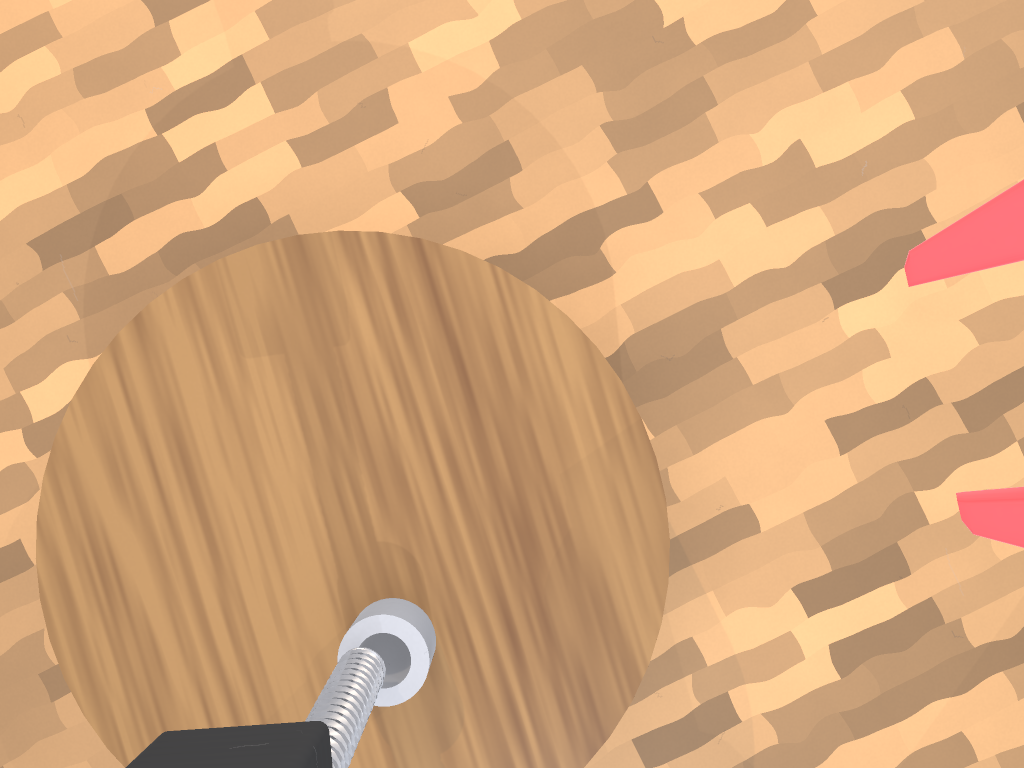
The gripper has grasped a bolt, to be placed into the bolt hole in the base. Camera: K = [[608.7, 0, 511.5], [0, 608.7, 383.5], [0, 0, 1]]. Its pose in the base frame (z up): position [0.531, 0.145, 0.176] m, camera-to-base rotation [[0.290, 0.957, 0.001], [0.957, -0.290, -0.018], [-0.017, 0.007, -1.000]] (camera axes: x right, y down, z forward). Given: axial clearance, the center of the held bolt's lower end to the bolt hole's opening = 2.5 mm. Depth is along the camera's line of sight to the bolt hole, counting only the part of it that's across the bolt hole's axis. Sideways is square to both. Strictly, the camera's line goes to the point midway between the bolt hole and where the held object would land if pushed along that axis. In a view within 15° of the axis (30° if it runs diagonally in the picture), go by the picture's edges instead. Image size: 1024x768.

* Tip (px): [362, 669]
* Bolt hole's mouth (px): [383, 660]
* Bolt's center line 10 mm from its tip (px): [348, 698]
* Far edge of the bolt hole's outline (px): [370, 685]
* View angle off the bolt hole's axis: 27°
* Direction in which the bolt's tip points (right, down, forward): [0.01, -0.07, 1.00]
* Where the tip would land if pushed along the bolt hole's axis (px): [365, 663]
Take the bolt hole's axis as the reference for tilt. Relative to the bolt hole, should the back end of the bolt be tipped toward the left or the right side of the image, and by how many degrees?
Toward the left side, 2 degrees
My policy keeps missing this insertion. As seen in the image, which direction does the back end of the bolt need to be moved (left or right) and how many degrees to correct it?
Left, 2 degrees
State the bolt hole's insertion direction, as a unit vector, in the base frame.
[0.00, 0.00, -1.00]
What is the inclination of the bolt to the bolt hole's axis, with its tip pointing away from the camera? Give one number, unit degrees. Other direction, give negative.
-3
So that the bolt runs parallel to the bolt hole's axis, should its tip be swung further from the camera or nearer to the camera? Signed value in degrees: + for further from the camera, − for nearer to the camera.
3
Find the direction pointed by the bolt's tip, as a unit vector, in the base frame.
[-0.06, 0.01, -1.00]
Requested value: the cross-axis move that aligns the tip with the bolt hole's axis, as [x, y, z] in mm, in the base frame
[0.4, 3.7, 0.0]
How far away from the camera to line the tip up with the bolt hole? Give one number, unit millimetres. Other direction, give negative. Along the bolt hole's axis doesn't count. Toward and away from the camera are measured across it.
-2.3
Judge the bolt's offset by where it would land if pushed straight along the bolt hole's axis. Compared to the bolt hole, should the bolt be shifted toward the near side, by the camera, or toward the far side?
Toward the near side, 2.3 mm.
